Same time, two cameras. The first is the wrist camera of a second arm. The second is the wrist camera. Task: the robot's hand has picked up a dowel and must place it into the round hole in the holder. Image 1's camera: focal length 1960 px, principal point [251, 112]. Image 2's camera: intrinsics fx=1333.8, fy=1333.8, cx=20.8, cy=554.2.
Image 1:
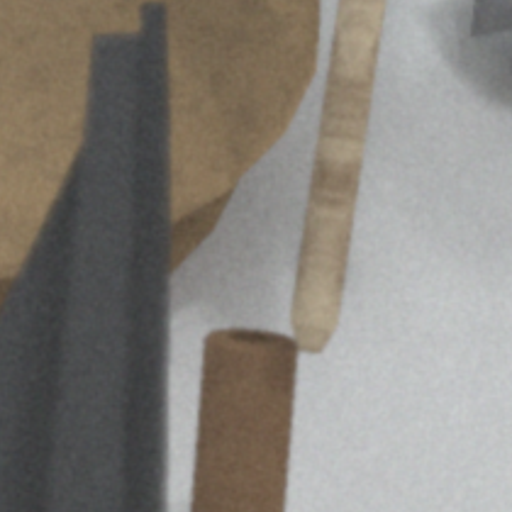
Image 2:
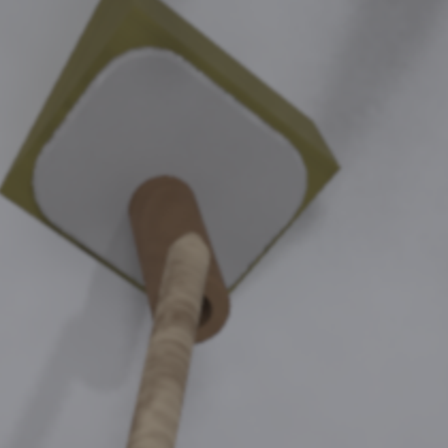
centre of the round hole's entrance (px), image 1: [251, 337]
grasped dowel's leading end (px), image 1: [309, 351]
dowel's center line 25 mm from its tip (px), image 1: [353, 59]
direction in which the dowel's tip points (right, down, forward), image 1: [-0.16, 0.96, -0.22]
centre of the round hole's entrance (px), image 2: [191, 311]
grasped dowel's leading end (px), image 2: [191, 241]
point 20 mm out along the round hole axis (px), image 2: [220, 411]
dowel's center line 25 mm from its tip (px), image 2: [157, 411]
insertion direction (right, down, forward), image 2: [-0.03, -0.60, 0.80]
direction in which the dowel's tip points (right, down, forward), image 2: [0.20, -0.74, 0.65]
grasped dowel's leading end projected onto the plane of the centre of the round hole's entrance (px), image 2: [191, 239]
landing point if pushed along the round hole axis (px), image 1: [308, 356]
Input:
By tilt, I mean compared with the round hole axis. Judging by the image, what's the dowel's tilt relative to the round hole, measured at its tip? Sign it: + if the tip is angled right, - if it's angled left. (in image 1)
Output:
-4°
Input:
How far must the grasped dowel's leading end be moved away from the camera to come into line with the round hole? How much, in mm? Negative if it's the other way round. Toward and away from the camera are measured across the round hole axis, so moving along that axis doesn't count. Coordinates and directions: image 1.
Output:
6.1
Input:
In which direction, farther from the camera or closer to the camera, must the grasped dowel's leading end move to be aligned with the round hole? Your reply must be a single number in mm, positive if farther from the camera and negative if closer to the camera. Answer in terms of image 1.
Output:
6.1
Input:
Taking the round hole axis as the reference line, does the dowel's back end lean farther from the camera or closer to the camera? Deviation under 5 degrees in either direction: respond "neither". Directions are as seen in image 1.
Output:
farther
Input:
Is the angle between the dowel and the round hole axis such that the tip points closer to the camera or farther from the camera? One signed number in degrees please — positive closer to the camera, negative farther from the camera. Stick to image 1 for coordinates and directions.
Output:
17
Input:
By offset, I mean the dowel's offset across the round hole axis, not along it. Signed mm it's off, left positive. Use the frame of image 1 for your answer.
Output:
-4.9 mm
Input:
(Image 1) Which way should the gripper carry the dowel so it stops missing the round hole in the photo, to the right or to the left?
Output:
It should carry it to the left.
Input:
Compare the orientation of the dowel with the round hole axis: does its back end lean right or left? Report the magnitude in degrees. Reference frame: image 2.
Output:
left, 16 degrees
